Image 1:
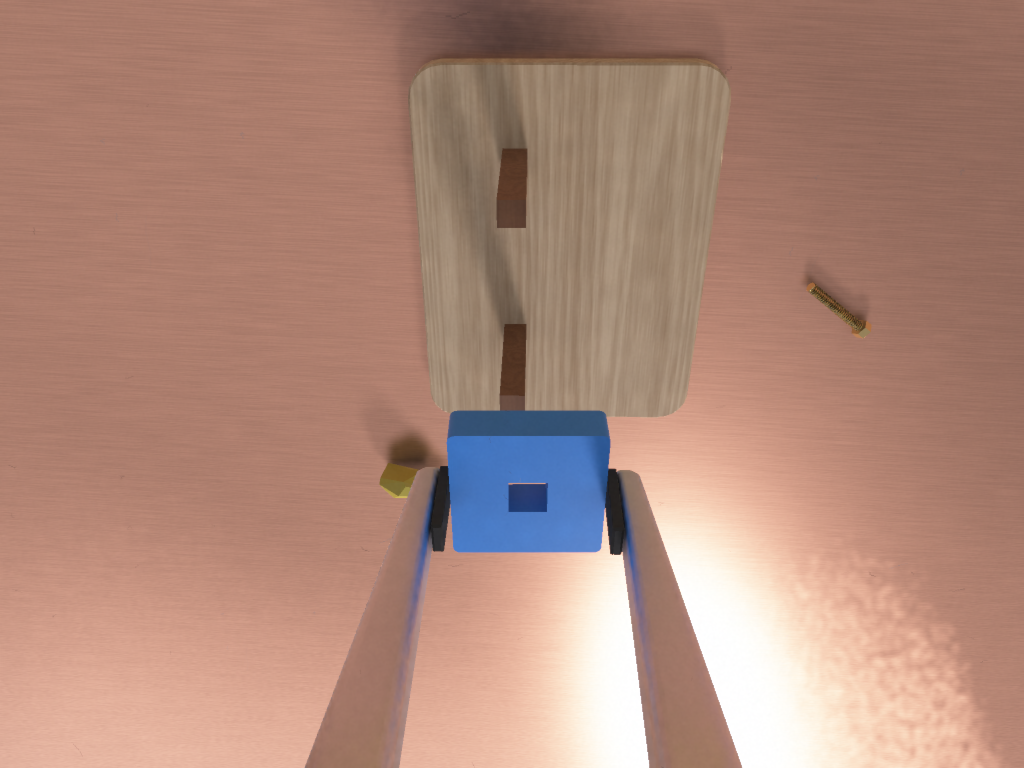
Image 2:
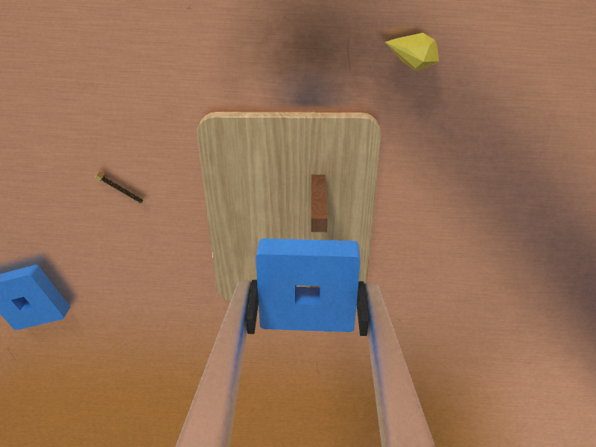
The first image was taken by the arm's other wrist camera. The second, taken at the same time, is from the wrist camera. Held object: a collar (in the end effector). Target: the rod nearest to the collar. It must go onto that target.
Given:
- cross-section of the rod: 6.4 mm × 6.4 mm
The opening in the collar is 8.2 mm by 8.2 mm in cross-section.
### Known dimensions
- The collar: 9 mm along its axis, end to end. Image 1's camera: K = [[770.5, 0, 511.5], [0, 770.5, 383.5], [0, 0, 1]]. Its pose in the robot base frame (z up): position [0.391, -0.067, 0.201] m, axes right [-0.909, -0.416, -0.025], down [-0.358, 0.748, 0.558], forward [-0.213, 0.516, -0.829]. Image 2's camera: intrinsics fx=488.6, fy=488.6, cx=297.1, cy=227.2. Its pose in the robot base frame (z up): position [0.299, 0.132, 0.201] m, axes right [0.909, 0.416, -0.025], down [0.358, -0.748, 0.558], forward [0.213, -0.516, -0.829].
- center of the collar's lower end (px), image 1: [527, 470]
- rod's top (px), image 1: [512, 405]
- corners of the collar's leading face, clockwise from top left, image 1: [449, 409], [606, 409], [597, 524], [456, 524]
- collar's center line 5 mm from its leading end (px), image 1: [527, 485]
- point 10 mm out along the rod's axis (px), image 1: [511, 429]
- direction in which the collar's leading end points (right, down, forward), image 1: [0.00, -0.56, 0.83]
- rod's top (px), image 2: [319, 225]
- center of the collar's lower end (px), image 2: [308, 277]
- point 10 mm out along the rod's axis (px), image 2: [319, 240]
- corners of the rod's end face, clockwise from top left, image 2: [311, 218], [327, 218], [327, 232], [310, 232]
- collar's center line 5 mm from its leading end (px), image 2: [307, 287]
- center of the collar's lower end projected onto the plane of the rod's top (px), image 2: [308, 231]
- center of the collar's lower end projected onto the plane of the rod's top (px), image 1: [528, 396]

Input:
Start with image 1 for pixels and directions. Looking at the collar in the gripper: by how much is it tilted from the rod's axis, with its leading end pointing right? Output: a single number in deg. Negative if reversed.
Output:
-1

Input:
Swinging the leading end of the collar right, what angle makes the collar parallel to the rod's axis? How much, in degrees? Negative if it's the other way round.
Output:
+1

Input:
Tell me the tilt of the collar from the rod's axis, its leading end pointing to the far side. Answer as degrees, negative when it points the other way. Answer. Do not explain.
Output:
0

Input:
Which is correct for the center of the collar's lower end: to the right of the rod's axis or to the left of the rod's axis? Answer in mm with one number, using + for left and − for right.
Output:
-4

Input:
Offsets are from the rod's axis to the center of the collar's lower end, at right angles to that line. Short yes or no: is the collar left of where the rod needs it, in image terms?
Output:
No

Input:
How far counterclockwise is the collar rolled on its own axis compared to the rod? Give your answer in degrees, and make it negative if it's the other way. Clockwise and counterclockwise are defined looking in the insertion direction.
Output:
0

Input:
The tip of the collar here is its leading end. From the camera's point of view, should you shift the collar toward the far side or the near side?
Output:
The far side
